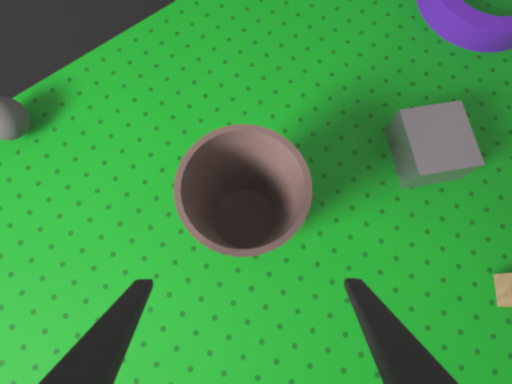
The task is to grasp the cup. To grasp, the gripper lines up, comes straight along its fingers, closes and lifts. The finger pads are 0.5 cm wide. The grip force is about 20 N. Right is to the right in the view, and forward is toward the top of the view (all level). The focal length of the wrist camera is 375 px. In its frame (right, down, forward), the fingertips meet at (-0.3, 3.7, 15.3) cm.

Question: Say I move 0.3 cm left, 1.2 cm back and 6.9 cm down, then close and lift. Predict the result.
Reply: The fingers miss it, and close on air.
